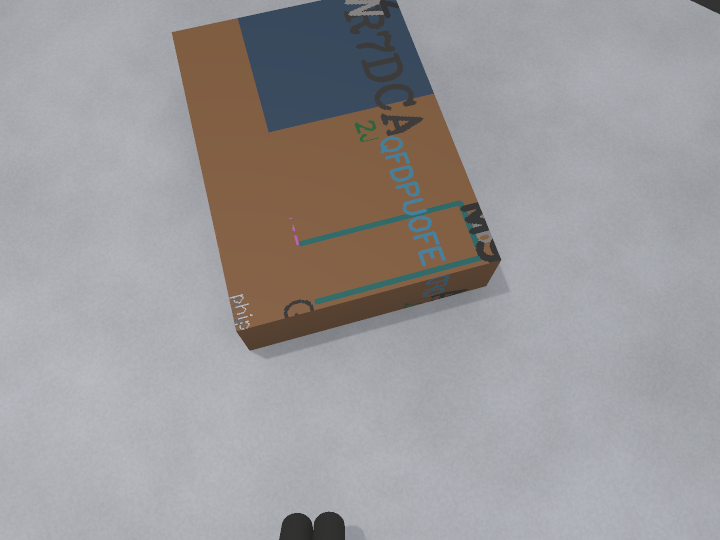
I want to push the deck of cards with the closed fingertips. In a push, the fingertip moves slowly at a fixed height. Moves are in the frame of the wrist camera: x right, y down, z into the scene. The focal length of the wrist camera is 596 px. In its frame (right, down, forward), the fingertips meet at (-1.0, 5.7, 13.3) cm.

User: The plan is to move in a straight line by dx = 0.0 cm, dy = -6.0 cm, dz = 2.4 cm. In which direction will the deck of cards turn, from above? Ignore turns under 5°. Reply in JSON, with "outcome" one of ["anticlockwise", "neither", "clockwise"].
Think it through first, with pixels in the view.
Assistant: The push goes from (313, 527) to (319, 259).
In the view, it goes mostly up.
The center of mass is at (324, 155). Projected to the push's height, it's at (324, 148).
The push's line passes through the center of mass.
Pushing up, through the center of mass, slides it with almost no turn.
Answer: {"outcome": "neither"}
